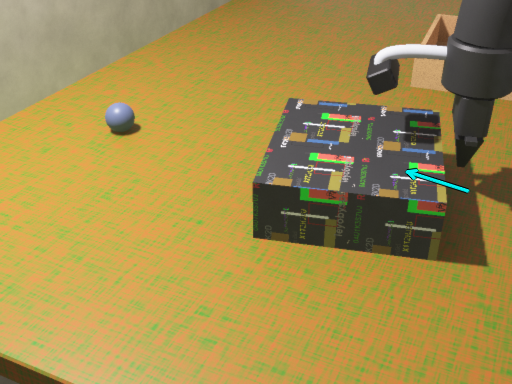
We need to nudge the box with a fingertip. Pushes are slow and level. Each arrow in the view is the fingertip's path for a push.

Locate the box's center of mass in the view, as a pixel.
(353, 169)
